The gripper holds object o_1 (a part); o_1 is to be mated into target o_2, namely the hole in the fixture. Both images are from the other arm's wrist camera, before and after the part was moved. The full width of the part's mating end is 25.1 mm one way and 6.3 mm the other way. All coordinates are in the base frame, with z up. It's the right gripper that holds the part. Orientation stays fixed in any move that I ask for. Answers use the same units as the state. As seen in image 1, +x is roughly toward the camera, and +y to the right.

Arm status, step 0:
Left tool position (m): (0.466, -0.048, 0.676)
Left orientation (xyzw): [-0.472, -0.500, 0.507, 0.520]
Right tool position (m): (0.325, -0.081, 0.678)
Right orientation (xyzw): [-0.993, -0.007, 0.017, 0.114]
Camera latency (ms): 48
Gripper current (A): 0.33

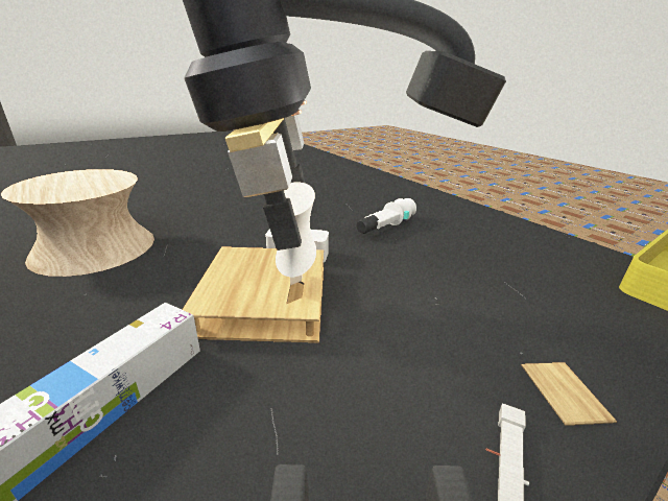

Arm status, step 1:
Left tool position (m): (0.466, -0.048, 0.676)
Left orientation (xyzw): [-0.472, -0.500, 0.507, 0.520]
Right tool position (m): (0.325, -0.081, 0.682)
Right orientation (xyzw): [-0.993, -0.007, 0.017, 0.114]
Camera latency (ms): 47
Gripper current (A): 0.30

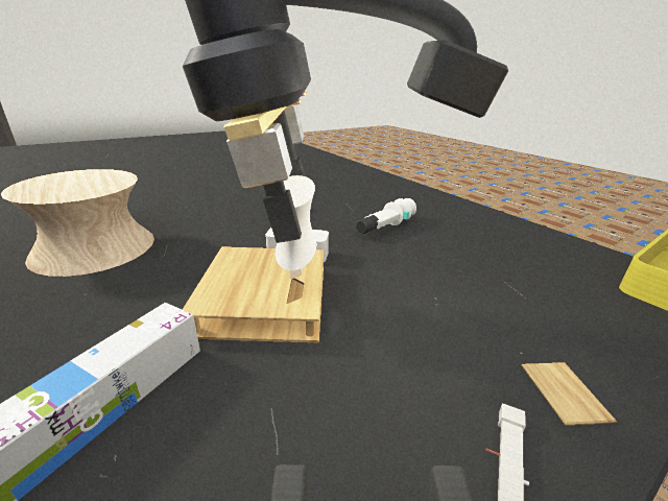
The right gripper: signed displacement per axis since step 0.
(0.000, 0.000, 0.004)
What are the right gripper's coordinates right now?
(0.325, -0.081, 0.682)
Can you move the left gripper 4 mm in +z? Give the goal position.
(0.466, -0.048, 0.680)
